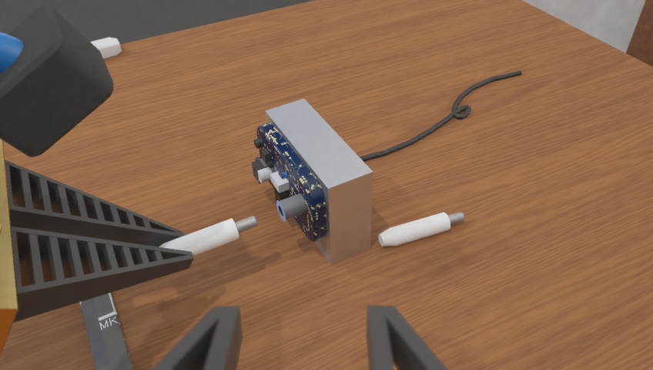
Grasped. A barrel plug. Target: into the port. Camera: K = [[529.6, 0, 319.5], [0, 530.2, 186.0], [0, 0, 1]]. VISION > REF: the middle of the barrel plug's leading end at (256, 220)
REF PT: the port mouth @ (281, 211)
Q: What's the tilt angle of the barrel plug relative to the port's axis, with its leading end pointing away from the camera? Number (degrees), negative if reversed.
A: 0
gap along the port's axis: 1.31 cm
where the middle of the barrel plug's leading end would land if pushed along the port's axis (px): (281, 211)
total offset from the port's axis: 0.02 cm
